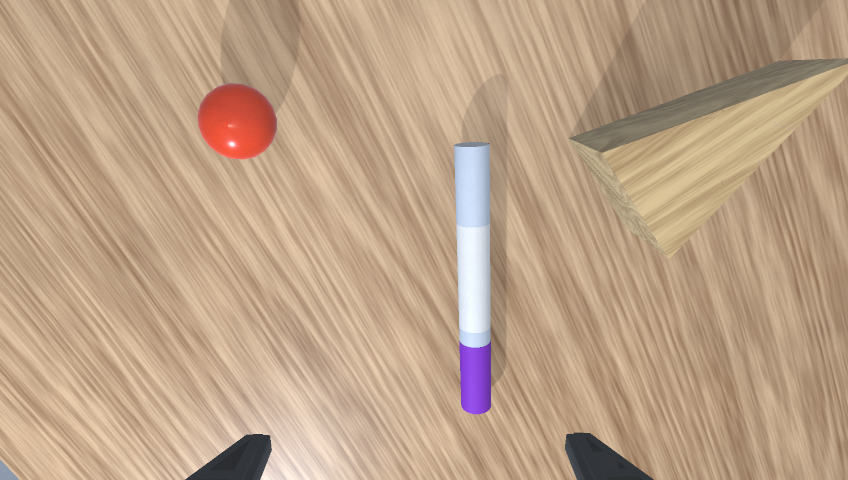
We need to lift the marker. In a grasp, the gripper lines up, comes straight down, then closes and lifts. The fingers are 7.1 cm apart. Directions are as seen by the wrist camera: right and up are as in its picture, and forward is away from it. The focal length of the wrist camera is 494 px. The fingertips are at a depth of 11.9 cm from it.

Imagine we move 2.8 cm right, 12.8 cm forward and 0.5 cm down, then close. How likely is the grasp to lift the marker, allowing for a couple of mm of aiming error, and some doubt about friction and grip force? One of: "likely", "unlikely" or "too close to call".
unlikely

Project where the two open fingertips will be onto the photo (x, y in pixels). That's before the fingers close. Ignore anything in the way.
[407, 346] and [548, 346]

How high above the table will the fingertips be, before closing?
1.6 cm
